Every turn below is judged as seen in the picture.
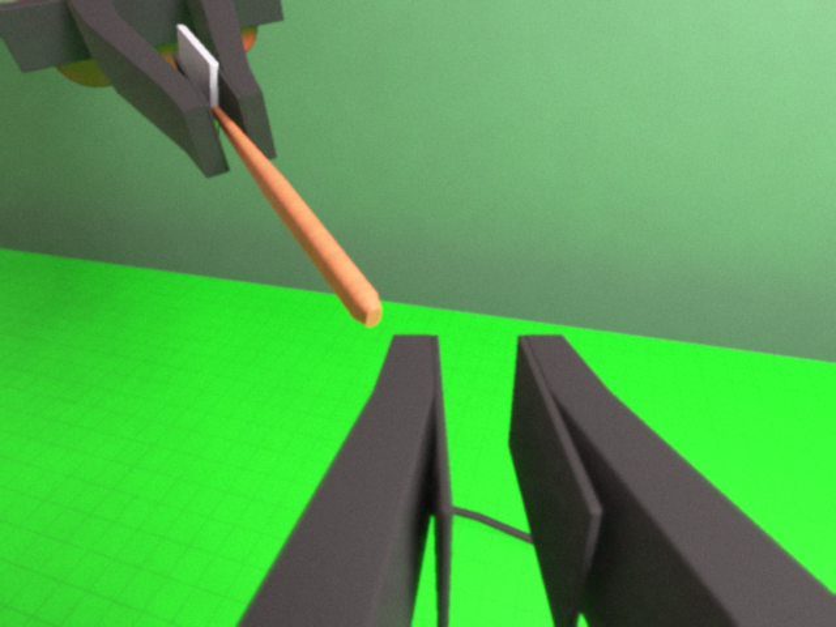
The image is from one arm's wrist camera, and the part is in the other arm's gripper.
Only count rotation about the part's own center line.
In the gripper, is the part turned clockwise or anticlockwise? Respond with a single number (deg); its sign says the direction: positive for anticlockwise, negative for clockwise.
-16
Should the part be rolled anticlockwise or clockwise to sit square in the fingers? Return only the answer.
Anticlockwise
